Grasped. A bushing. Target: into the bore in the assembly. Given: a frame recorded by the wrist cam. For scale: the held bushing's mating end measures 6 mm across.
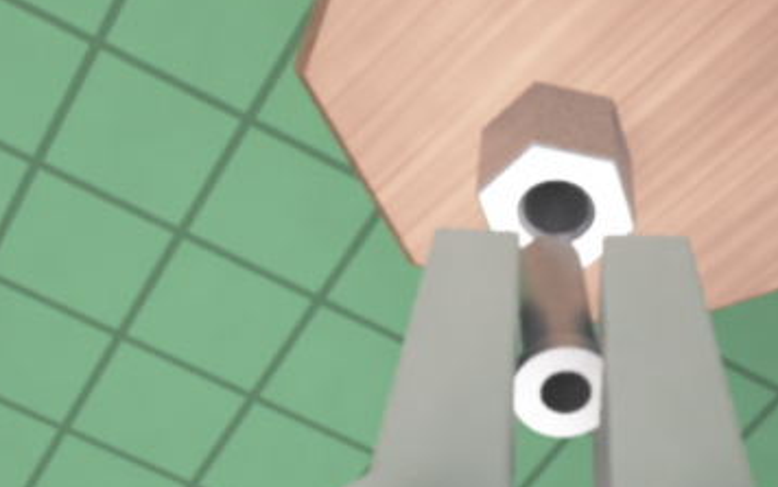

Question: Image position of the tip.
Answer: (548, 264)

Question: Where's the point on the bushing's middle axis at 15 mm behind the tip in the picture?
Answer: (561, 359)

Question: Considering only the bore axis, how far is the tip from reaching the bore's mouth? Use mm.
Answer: 8 mm

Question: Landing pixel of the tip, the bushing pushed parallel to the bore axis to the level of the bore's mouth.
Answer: (549, 211)

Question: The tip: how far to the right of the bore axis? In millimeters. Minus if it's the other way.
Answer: -1

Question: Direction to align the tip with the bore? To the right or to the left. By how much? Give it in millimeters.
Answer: Right, 1 mm

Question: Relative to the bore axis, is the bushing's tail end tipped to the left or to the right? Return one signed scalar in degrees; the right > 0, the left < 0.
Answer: +4

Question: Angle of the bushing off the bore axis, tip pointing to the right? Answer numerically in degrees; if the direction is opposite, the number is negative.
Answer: -4

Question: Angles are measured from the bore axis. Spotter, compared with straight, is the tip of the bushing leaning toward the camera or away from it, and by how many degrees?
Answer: Away from the camera, 6°

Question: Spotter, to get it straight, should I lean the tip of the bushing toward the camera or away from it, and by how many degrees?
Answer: Toward the camera, 6°

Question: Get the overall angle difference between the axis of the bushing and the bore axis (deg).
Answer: 8 degrees
